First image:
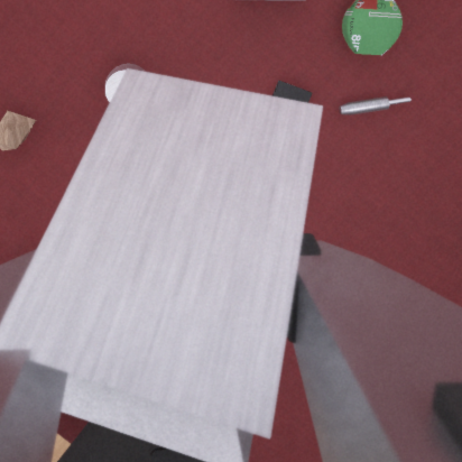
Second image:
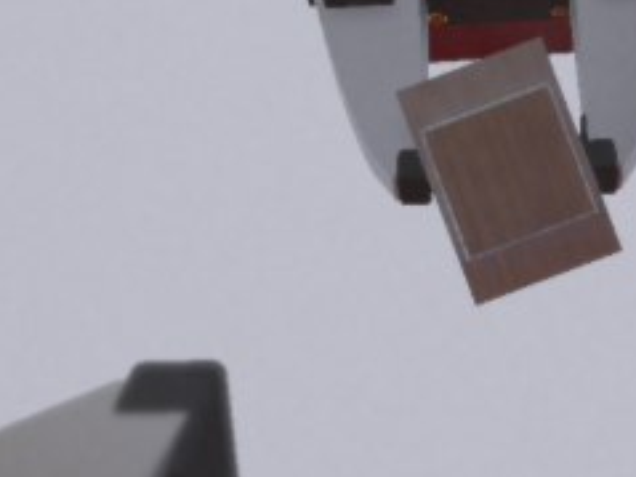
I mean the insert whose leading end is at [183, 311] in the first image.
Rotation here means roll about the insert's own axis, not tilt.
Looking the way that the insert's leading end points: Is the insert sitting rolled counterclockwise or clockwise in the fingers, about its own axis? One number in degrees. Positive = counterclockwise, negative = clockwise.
-18

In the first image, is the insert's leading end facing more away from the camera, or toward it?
away

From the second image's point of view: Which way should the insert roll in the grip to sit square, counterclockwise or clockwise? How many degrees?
clockwise, 18 deg
